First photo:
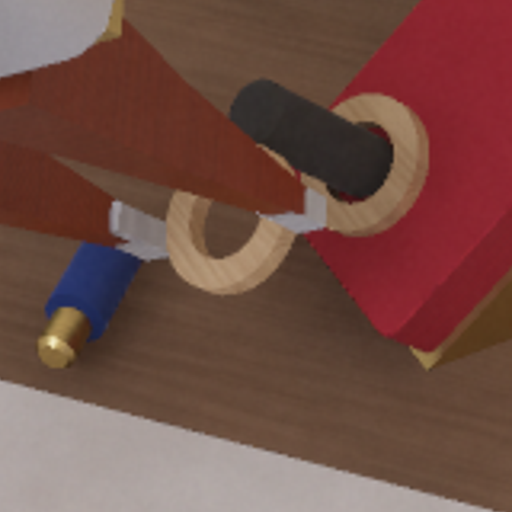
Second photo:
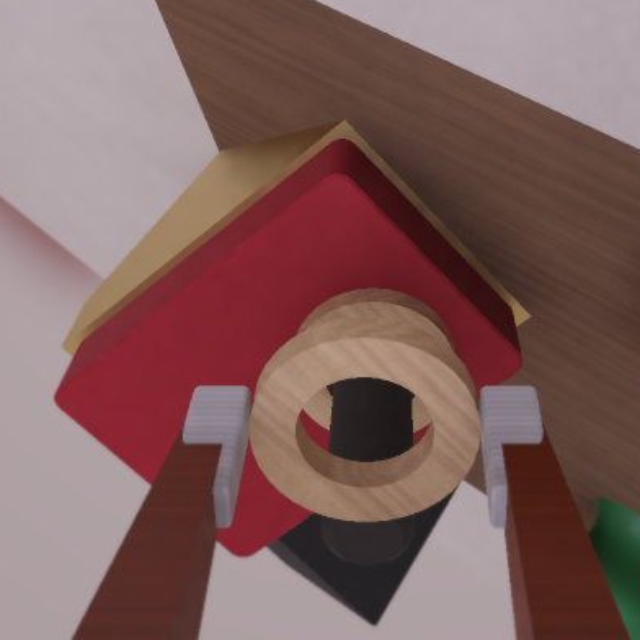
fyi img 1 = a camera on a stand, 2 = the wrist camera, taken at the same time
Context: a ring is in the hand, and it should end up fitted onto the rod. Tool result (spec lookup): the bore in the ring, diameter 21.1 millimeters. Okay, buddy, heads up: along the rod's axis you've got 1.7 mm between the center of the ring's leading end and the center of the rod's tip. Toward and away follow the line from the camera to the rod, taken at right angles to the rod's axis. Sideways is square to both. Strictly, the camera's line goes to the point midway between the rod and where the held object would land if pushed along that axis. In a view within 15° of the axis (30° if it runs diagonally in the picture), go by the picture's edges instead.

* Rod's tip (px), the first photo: [250, 109]
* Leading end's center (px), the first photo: [239, 221]
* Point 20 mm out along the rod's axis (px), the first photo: [196, 82]
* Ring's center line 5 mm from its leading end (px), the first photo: [226, 214]
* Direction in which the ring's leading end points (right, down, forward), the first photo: [0.65, 0.26, 0.72]
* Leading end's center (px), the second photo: [365, 409]
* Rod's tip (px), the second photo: [367, 538]
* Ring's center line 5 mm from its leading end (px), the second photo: [364, 432]
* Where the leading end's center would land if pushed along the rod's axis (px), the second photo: [366, 402]
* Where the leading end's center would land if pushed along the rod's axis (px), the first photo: [244, 223]
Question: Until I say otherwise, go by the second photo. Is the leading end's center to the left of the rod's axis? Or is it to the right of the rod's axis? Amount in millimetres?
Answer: Left, 1.1 mm
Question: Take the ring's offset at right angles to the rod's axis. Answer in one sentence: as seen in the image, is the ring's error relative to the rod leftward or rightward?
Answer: Its error is leftward.
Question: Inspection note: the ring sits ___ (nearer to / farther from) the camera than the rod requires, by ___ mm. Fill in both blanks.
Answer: Nearer to, 27.6 mm
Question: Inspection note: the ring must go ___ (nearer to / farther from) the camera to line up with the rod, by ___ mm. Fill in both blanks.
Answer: Farther from, 27.6 mm
